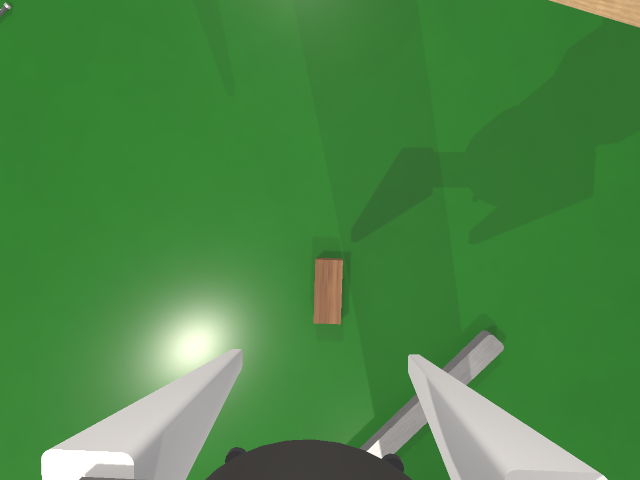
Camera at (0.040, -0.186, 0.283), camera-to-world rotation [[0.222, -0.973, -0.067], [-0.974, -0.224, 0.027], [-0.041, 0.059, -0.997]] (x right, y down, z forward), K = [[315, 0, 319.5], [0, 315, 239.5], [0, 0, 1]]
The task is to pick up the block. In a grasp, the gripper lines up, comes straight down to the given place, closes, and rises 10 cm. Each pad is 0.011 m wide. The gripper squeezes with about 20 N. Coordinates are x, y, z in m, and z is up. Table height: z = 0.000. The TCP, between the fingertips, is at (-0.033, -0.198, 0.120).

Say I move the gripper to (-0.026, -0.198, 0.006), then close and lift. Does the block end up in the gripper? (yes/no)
yes

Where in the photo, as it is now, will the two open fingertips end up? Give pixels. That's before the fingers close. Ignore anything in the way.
(280, 294) and (379, 297)

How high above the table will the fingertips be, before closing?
0.006 m

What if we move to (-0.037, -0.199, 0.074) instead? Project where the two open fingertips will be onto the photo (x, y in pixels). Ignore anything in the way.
(261, 334) and (391, 338)

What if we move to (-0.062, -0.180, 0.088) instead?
(219, 372) and (356, 377)

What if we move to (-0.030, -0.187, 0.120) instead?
(223, 347) and (388, 351)
